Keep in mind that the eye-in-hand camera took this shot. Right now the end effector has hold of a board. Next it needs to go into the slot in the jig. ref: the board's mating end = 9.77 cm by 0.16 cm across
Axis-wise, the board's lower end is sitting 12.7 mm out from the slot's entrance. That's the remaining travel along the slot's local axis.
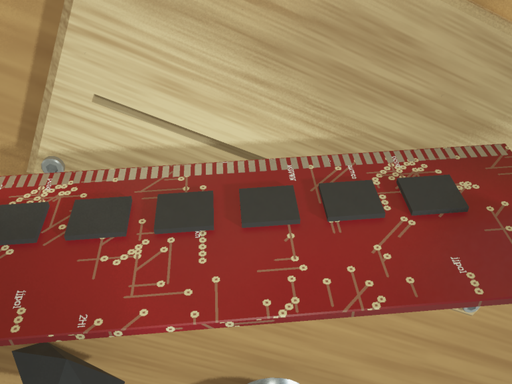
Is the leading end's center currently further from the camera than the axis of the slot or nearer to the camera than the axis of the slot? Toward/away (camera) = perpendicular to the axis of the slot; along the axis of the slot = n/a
nearer

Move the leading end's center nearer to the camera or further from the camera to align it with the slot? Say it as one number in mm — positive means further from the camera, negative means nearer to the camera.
14

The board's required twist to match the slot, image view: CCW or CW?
CW

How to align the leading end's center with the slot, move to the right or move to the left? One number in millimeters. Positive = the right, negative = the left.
11

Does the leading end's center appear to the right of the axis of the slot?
no

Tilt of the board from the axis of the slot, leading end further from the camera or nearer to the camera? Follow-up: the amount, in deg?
5° nearer

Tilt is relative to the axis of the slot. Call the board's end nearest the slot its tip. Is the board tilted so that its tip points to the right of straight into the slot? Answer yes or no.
no

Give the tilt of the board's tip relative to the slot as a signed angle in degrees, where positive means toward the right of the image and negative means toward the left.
-3°

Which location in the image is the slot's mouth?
[309, 178]

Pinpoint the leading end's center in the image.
[255, 162]

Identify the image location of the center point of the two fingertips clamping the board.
[271, 286]

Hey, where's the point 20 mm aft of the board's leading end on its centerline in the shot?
[264, 234]

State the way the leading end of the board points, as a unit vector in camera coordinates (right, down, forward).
[-0.09, -0.64, 0.77]

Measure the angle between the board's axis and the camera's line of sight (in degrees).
36

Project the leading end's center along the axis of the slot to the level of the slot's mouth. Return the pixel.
[254, 131]

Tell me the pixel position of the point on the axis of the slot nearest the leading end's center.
[315, 212]

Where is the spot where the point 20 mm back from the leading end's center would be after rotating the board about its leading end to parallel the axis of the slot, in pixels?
[257, 227]
